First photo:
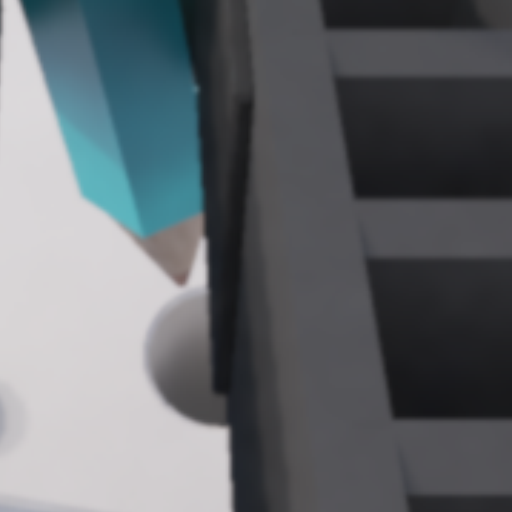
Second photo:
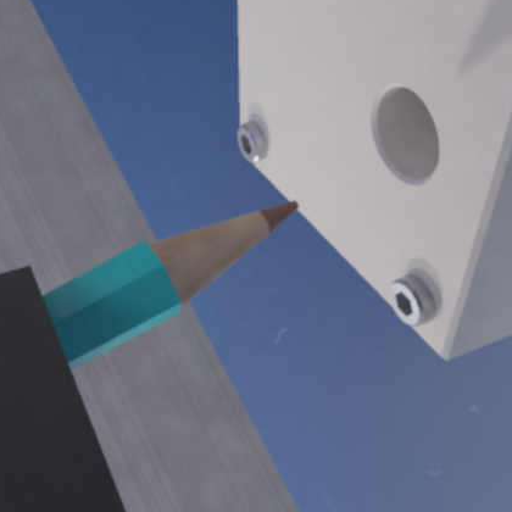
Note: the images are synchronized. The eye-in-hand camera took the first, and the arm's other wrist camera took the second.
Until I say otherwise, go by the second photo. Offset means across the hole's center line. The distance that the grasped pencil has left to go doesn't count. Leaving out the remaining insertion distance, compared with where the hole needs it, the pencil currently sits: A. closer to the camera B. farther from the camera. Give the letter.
B
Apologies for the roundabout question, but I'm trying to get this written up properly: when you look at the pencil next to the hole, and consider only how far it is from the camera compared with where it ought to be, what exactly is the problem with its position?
It's too far from the camera
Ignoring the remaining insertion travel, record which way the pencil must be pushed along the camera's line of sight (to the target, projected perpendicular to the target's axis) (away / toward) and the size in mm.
Toward, 2 mm
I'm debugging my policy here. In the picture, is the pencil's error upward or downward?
Downward
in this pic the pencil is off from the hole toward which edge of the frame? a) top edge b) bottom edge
b
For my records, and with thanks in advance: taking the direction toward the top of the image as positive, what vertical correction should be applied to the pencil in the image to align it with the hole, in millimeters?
+2 mm
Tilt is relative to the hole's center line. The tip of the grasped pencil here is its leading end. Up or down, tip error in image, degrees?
Up 6°
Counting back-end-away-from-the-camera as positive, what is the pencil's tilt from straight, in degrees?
4 degrees
